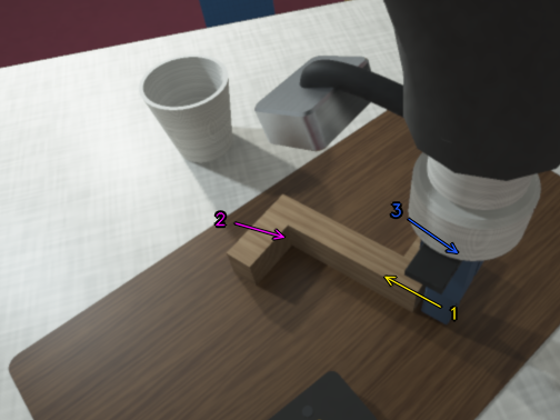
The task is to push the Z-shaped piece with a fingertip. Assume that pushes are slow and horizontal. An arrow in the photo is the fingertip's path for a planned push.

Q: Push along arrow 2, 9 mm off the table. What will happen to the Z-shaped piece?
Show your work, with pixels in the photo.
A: The push goes from [235, 223] to [283, 236].
In the photo, it goes mostly right.
The center of mass is at [344, 250].
The push's line passes through the center of mass.
Pushing right, through the center of mass, slides it with almost no turn.
Answer: It slides along with almost no turn.
